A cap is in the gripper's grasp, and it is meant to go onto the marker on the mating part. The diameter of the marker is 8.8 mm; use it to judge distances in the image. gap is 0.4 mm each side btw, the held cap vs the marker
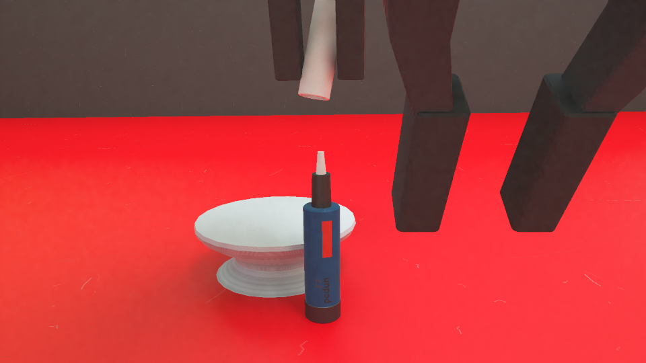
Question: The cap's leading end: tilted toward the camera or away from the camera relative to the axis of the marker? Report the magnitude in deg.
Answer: 11° toward
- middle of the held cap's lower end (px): x=313, y=97
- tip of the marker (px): x=320, y=151
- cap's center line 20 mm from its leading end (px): x=323, y=44
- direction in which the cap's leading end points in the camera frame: [-0.18, 0.98, 0.04]
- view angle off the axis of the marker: 79°
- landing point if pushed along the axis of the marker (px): x=314, y=160
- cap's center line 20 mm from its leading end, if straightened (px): x=312, y=42
